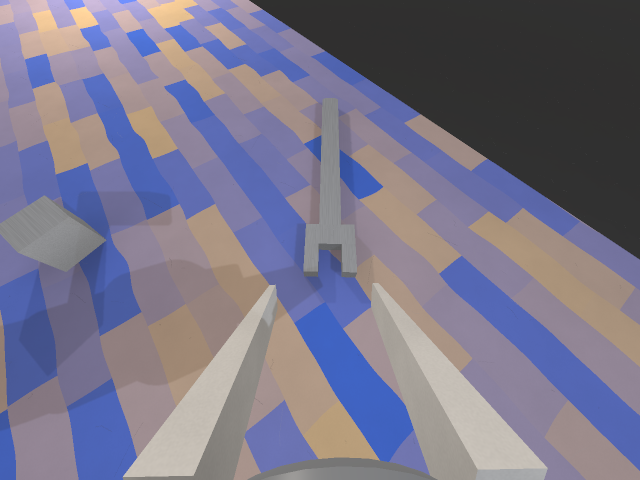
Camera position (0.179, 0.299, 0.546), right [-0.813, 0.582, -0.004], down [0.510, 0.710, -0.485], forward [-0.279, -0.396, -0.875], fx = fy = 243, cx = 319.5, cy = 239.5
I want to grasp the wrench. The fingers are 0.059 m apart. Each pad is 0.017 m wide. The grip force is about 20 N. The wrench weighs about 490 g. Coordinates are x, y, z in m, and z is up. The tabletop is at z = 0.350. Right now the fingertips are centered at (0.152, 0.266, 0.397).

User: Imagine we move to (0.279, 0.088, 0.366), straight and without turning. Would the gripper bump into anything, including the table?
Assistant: Yes.

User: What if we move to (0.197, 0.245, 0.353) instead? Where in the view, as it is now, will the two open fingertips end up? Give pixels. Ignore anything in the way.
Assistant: (221, 324) and (299, 323)
